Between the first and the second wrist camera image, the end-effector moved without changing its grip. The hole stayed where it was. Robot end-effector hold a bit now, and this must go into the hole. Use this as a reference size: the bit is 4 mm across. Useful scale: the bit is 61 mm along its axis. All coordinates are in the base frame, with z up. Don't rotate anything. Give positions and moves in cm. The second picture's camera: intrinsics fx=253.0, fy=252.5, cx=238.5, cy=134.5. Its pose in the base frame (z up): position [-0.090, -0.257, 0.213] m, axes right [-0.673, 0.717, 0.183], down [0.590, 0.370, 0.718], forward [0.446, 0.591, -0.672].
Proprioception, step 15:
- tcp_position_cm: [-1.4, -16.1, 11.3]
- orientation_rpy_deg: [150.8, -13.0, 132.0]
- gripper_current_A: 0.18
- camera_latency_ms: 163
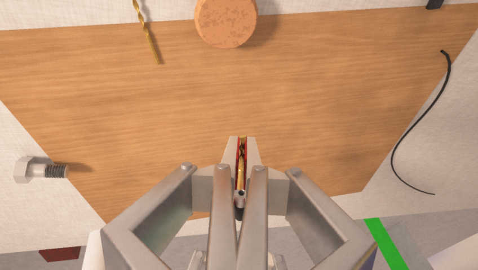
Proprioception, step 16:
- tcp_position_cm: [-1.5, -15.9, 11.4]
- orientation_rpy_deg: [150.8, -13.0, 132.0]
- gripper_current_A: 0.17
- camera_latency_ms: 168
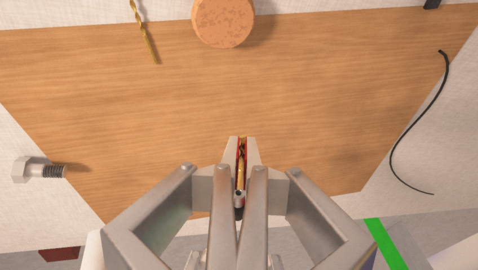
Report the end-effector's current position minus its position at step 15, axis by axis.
[-0.1, 0.2, 0.1]
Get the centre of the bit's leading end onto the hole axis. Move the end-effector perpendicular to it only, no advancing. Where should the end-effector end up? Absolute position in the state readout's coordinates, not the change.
[-1.4, -16.0, 11.4]
